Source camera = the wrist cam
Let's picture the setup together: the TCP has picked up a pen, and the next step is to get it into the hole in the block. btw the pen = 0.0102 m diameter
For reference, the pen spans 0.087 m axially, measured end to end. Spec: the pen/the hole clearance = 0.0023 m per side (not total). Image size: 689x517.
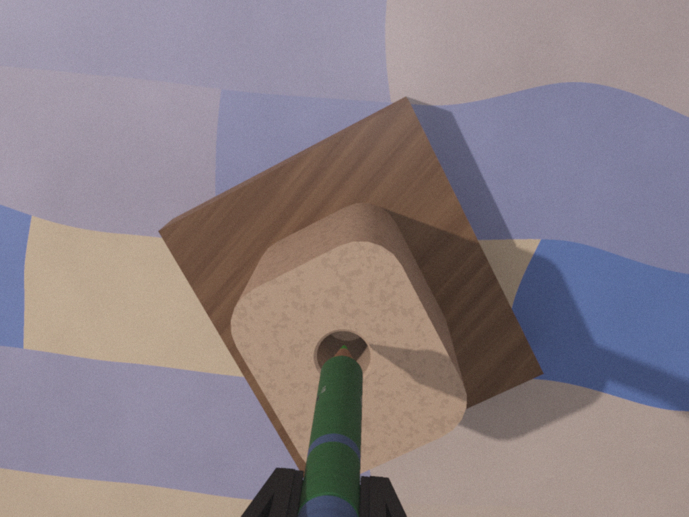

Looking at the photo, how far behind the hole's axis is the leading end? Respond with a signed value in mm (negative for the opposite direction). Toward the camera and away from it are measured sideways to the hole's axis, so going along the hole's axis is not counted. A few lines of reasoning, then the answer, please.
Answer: Leading end at (344, 347), hole at (343, 357)
Gap along the axis ≈ 8.4 mm
Pushed straight in, it lands at (345, 336)
Its miss has a component of 21.6 px toward the viewer
Scale that way ≈ 3.44 px/mm
Offset = 21.6 / 3.44 = 6.3 mm
Final answer: -6.3
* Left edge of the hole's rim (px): (316, 355)
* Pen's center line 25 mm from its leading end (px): (340, 386)
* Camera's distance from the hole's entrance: 21.8 cm
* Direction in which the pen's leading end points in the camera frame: [0.03, -0.25, 0.97]
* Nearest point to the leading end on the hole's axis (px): (342, 369)
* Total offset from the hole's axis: 6.3 mm
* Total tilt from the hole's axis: 0°
